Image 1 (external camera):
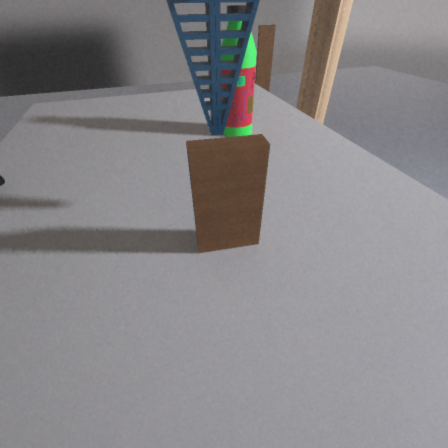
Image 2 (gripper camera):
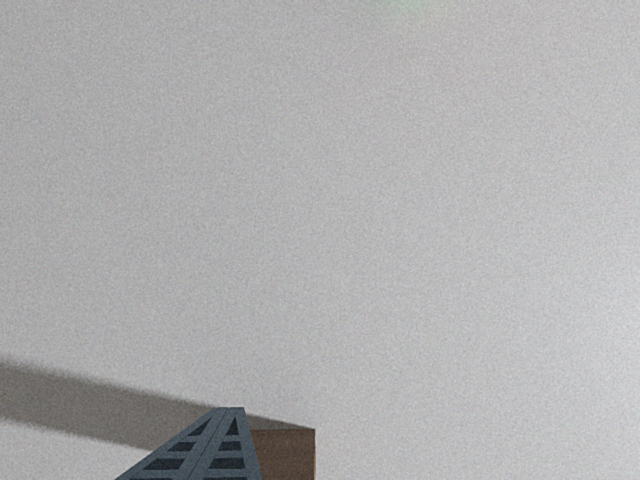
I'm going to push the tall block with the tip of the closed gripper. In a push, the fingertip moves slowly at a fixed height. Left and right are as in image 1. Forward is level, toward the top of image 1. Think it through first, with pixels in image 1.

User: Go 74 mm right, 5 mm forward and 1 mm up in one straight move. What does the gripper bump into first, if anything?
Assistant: Path of the gripper's tip: (216, 132) to (305, 128)
Height above the table: 79 mm to 80 mm
Nothing is in the way.
Answer: Nothing
